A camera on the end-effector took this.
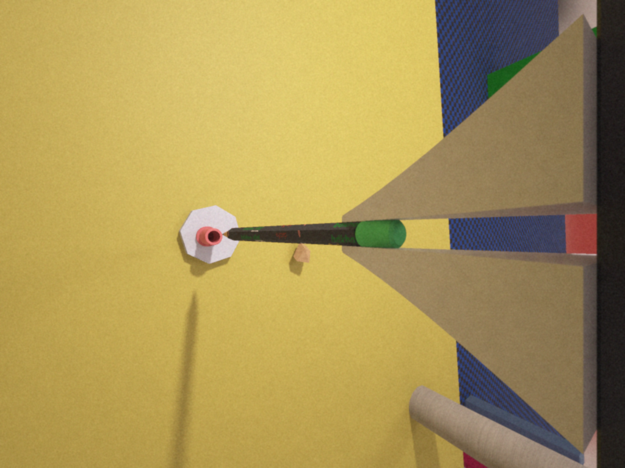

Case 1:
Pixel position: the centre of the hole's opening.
[214, 236]

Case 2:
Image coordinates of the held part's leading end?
[222, 234]

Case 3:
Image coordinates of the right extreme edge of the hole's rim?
[220, 236]

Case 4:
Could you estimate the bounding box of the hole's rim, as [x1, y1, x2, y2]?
[207, 230, 220, 242]

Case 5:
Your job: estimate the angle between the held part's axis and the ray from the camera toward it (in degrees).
20

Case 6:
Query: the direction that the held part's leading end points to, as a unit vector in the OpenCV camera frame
[-0.62, 0.00, 0.78]

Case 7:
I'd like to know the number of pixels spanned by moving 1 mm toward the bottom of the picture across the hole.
1.2

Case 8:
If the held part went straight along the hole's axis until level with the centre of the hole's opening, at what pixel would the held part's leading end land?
[214, 234]

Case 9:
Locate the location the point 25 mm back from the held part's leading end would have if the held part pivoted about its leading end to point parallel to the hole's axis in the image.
[233, 234]

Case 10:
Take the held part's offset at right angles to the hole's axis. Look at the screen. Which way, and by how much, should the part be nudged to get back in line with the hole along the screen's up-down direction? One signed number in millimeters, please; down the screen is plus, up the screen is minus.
+2 mm

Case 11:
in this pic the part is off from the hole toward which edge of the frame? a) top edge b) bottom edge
a

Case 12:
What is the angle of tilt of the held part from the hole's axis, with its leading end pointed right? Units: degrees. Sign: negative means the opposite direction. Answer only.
-4

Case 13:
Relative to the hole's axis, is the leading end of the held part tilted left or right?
left
